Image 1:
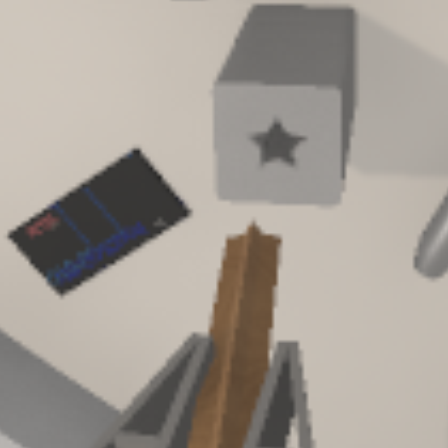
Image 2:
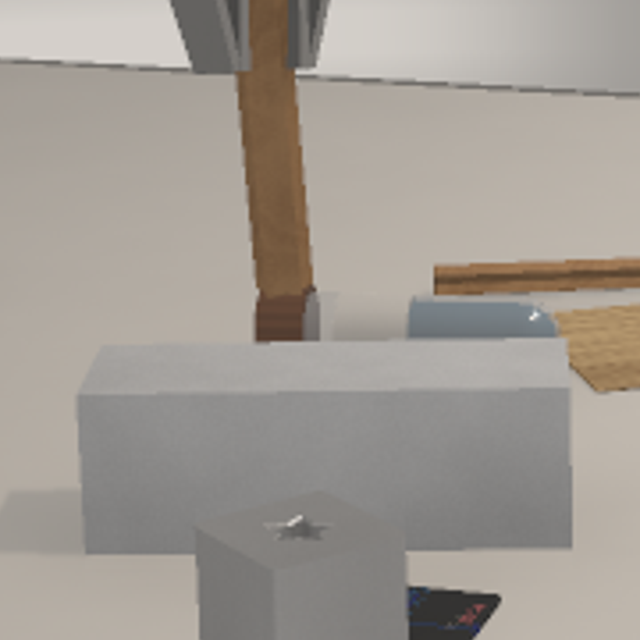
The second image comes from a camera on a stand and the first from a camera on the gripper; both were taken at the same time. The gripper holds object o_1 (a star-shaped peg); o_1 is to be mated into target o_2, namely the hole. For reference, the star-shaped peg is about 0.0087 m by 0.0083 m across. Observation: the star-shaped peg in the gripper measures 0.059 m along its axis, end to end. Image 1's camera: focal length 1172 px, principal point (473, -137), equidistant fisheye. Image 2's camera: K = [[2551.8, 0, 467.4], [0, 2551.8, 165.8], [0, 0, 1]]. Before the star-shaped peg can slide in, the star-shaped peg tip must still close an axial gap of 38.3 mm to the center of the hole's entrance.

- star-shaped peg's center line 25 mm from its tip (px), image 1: (242, 328)
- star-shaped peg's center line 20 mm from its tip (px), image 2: (273, 162)
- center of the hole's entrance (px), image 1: (277, 145)
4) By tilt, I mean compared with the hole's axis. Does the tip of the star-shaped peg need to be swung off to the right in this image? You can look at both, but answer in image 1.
Yes.
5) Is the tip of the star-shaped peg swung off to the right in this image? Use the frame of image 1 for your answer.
No.
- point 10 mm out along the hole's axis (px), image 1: (270, 168)
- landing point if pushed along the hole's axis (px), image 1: (282, 146)
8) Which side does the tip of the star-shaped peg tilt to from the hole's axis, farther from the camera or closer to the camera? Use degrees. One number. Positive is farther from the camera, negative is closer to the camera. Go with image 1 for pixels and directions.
+1.1
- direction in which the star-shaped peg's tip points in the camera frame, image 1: [-0.10, -0.18, 0.98]
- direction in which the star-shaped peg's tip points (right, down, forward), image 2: [0.07, 0.96, 0.26]
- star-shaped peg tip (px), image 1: (255, 244)
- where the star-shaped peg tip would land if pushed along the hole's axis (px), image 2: (293, 530)
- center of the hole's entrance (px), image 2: (299, 528)
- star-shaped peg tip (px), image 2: (284, 290)
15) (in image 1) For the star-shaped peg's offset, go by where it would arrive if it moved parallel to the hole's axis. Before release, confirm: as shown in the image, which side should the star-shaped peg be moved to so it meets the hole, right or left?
Left
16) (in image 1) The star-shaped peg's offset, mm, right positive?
1 mm
